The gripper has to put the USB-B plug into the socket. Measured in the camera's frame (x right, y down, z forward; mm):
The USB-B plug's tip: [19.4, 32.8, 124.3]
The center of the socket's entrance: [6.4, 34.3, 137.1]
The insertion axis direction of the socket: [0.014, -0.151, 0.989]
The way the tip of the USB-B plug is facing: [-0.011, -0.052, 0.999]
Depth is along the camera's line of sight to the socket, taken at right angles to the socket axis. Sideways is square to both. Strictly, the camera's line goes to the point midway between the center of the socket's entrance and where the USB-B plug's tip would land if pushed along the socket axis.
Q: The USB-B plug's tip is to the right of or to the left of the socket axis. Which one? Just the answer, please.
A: Right

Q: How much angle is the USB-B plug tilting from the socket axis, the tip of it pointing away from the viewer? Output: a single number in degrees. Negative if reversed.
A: 5

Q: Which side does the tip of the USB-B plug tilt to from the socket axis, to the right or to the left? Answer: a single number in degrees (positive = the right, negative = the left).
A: -3

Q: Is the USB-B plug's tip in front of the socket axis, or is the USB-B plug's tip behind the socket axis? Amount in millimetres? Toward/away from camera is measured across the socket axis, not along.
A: 1 mm in front
